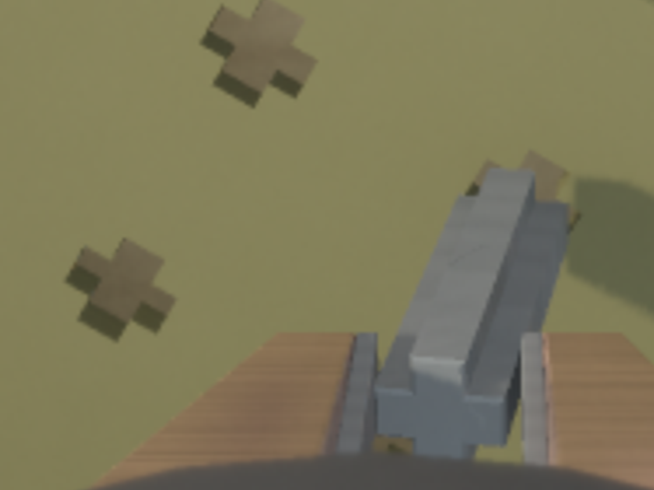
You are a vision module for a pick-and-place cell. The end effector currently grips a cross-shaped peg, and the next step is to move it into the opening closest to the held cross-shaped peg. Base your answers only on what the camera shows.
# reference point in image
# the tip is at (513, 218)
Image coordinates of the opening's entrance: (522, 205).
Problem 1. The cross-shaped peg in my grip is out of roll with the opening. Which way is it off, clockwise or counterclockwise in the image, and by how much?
Counterclockwise, by 30°.
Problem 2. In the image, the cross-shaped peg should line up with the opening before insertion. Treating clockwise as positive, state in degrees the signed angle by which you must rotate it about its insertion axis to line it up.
+30°
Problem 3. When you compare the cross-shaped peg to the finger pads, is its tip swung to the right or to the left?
right
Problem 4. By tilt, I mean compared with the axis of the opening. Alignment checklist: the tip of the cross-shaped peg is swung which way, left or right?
right
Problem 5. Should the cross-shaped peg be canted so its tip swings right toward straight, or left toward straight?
Left
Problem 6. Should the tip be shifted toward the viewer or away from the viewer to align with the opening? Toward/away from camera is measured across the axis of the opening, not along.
away
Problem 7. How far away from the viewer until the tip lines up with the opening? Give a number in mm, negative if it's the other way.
0.8
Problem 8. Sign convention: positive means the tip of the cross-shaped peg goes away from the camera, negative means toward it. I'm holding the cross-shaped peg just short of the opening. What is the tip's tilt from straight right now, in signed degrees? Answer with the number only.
-5
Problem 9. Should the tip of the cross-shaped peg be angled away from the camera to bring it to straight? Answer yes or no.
yes
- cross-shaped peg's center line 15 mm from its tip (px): (476, 316)
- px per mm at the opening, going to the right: 12.6
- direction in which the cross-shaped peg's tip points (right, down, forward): [0.18, -0.31, 0.94]
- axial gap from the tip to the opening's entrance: 4.5 mm
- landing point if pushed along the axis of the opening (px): (518, 194)
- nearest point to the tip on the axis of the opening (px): (518, 228)
